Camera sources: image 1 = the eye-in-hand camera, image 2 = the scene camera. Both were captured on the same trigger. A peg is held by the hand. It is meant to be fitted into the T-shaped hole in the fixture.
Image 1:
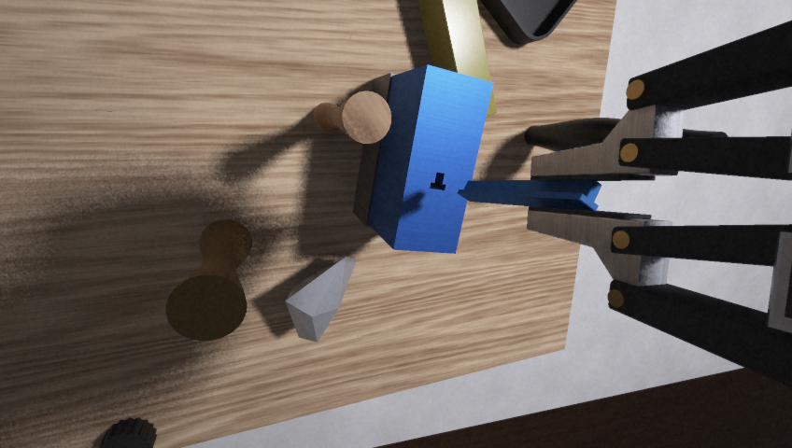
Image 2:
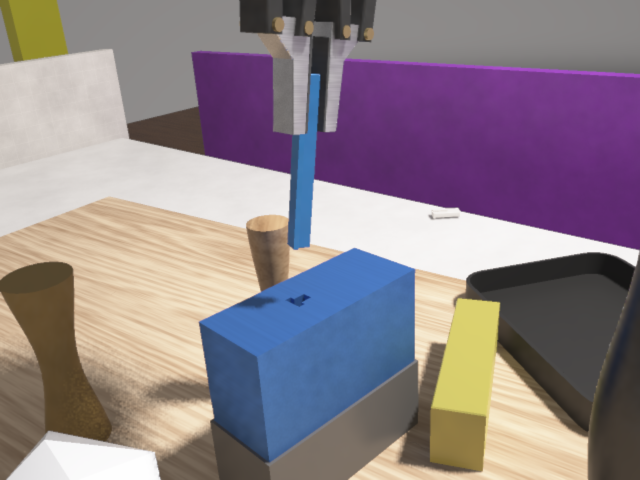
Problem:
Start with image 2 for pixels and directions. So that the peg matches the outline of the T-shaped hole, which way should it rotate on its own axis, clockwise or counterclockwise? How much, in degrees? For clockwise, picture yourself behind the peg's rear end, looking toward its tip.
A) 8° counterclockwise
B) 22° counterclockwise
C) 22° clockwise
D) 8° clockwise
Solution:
B
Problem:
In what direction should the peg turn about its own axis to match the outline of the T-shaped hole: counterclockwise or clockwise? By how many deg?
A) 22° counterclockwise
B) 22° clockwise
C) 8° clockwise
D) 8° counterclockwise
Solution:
A
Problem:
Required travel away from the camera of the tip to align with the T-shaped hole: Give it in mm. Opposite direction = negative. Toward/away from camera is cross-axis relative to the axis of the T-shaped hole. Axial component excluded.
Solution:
1.5
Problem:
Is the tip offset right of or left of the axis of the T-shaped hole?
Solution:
Right
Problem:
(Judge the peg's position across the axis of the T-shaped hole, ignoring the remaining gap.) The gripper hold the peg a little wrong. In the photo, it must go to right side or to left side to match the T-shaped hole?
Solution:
Left side
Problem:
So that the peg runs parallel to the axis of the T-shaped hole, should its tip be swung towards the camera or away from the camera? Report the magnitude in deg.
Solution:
Away, 6°
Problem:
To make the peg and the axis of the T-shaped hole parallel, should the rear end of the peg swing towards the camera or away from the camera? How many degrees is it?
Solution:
Towards, 6°
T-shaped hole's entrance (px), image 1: (438, 181)
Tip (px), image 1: (466, 190)
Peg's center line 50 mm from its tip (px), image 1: (544, 192)
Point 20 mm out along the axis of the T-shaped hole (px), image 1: (457, 187)
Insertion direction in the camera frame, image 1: [-0.33, -0.26, 0.91]
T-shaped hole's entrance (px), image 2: (299, 299)
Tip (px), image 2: (299, 246)
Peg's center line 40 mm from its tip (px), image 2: (304, 151)
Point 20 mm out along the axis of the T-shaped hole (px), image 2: (296, 258)
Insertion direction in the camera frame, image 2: [0.06, 0.91, 0.41]
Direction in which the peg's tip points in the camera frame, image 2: [-0.06, 0.95, 0.30]
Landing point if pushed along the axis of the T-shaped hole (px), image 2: (303, 300)
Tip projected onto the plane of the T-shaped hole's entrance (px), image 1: (442, 181)
